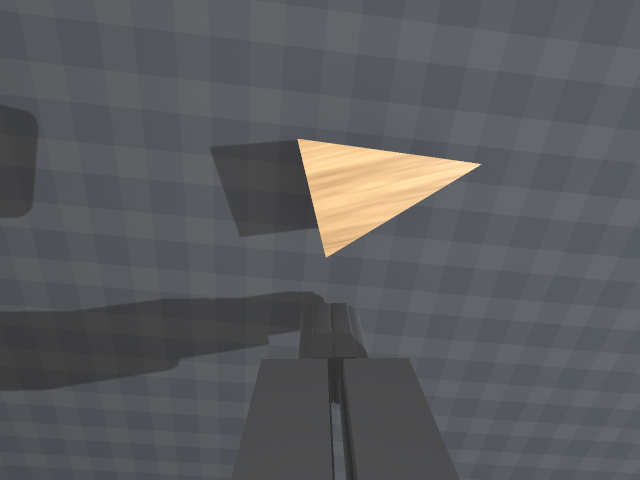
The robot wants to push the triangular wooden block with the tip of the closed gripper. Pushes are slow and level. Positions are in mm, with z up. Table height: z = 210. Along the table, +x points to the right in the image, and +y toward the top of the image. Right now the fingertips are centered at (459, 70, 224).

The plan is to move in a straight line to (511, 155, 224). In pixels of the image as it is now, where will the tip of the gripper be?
(468, 135)

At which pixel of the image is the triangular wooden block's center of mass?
(359, 182)

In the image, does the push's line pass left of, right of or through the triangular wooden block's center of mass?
Right of it

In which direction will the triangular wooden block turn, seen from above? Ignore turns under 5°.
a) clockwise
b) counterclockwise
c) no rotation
b

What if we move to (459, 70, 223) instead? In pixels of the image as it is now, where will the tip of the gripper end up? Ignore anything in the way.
(329, 321)
